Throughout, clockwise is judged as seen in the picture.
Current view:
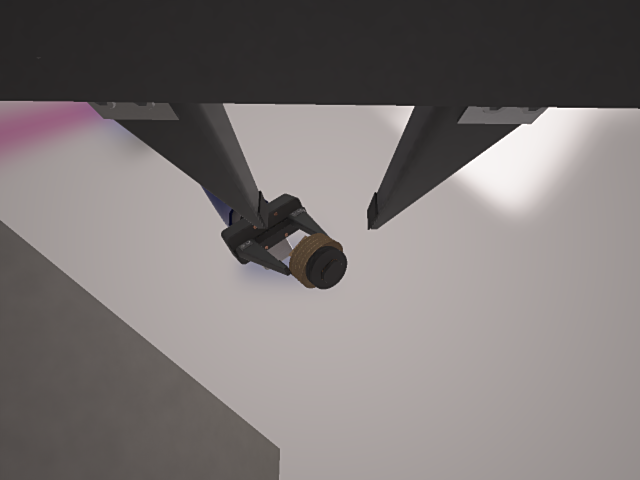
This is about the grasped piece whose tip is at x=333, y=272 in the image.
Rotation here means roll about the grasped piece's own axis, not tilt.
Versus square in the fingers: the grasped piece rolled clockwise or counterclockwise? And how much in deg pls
18° counterclockwise
